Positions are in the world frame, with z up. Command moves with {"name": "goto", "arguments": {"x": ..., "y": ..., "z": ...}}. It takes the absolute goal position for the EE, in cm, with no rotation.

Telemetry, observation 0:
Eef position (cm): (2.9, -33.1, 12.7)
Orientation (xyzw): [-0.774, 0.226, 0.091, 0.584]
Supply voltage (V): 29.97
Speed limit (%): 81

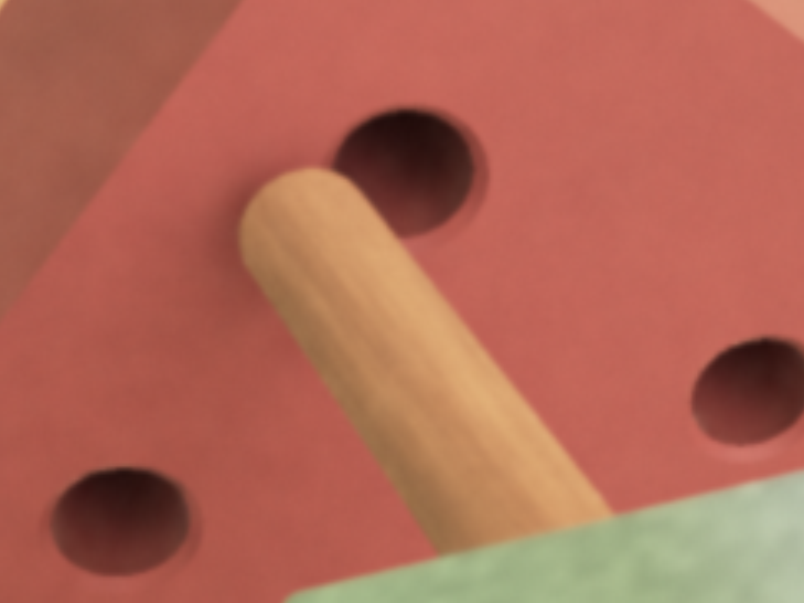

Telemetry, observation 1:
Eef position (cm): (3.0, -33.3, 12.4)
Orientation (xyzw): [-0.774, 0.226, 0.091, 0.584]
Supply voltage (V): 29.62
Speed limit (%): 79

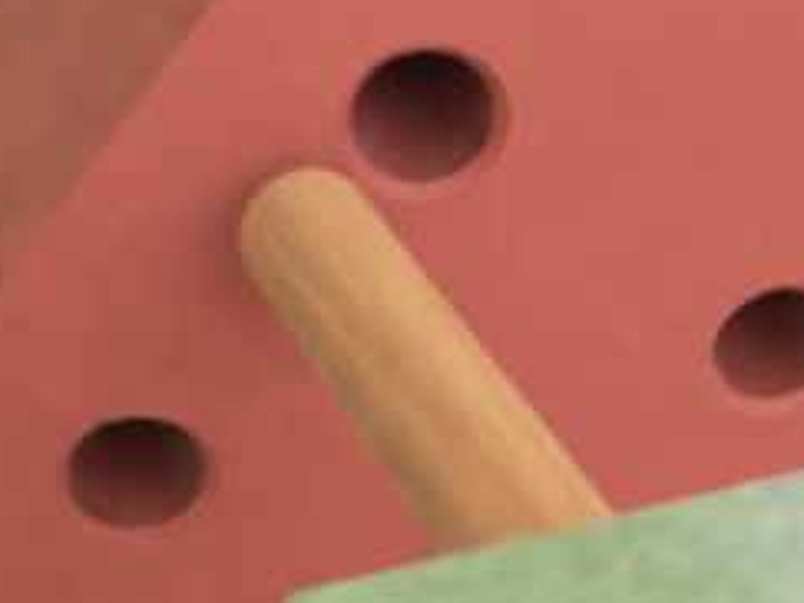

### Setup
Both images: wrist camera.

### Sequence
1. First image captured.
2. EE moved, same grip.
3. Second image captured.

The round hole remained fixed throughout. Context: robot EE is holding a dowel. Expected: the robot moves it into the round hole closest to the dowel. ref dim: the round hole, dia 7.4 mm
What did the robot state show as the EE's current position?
(3.0, -33.3, 12.4)

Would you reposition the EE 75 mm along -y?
{"name": "goto", "arguments": {"x": 3.0, "y": -40.8, "z": 12.4}}
